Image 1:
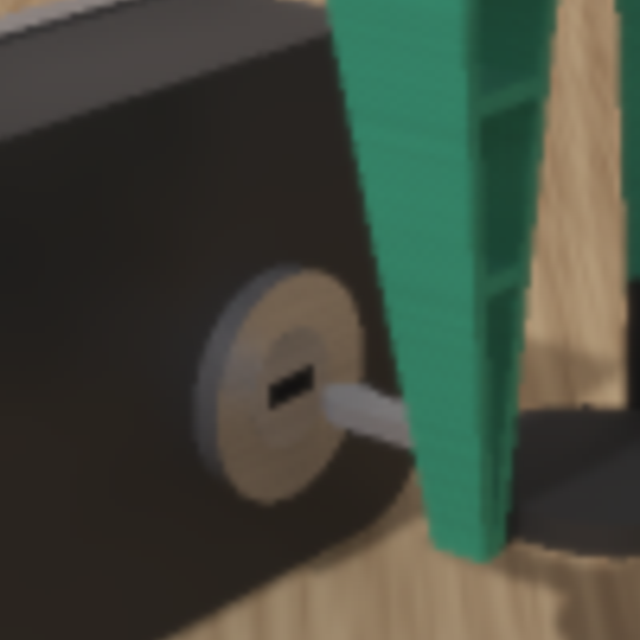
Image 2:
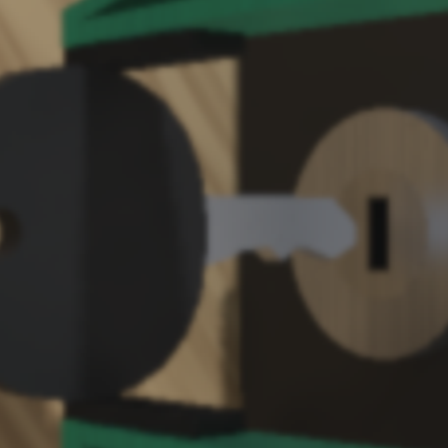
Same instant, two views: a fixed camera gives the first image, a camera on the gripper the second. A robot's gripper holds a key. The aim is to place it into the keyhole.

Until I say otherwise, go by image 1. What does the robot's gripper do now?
It's lined up and straight, so push it straight in.
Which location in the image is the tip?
x=328, y=396
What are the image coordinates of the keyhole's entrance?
x=291, y=386
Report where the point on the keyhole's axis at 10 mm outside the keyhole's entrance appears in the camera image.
x=370, y=410
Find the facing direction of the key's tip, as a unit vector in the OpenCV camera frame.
[-0.78, -0.18, 0.60]
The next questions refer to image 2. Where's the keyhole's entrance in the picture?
x=377, y=233
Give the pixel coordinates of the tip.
x=345, y=234
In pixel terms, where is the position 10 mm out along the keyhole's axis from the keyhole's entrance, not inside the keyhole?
x=304, y=233
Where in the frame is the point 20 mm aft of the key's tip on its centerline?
x=185, y=233
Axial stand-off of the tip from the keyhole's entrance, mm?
4.6 mm
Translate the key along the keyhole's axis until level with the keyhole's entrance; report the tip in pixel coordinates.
x=379, y=234
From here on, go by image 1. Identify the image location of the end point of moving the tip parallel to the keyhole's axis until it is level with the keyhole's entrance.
x=291, y=385
